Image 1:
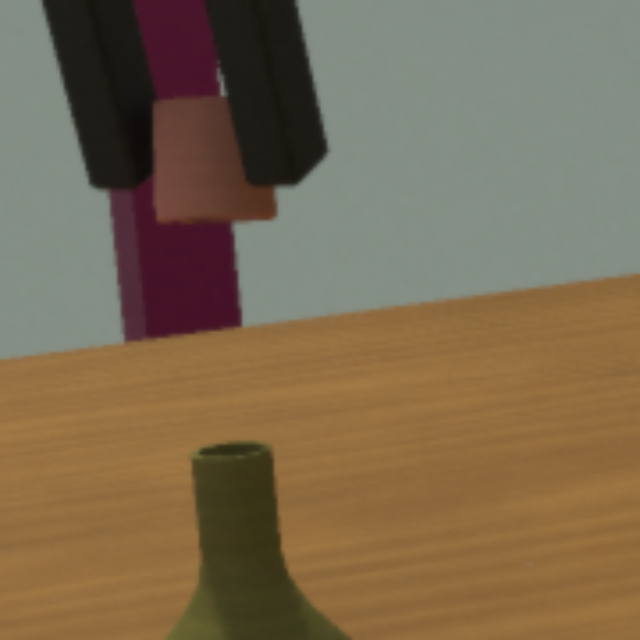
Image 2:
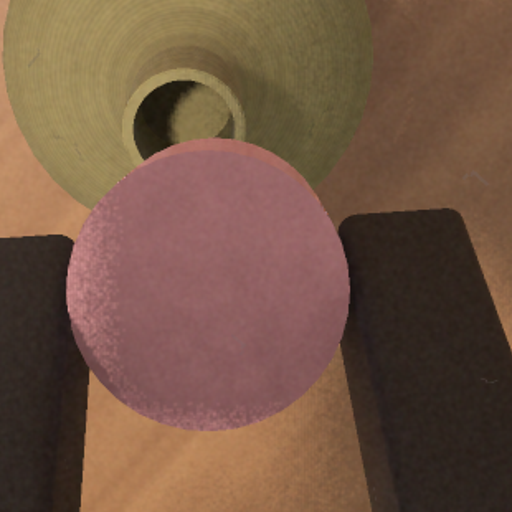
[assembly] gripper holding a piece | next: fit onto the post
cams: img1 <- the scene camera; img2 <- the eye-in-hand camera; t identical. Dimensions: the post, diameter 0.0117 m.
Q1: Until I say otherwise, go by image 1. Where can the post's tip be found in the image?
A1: [231, 449]
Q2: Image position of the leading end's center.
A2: [216, 220]
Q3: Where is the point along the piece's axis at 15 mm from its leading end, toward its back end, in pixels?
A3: [213, 111]
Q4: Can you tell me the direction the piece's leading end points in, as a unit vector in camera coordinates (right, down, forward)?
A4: [0.03, 1.00, 0.07]
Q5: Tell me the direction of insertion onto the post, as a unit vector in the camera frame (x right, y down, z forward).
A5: [0.09, 0.97, 0.22]
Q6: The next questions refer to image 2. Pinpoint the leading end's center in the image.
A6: [215, 255]
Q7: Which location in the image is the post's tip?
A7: [184, 130]
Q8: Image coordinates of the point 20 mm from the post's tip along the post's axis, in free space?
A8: [180, 181]
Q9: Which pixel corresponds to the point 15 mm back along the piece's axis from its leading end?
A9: [209, 288]
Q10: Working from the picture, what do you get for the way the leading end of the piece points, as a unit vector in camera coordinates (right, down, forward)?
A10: [-0.04, -0.06, 1.00]
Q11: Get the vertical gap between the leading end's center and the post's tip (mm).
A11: 33.2 mm
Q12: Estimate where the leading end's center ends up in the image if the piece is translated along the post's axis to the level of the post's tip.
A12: [212, 152]
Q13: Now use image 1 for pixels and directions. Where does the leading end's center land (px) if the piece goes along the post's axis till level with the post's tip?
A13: [238, 453]
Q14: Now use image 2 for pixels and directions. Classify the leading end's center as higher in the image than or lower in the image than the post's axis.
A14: lower
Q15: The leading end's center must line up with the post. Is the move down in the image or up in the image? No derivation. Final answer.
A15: up
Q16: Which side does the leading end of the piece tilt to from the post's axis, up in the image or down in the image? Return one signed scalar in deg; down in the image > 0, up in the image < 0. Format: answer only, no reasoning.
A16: 9.5
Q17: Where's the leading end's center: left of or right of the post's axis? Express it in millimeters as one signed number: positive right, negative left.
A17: 2.7
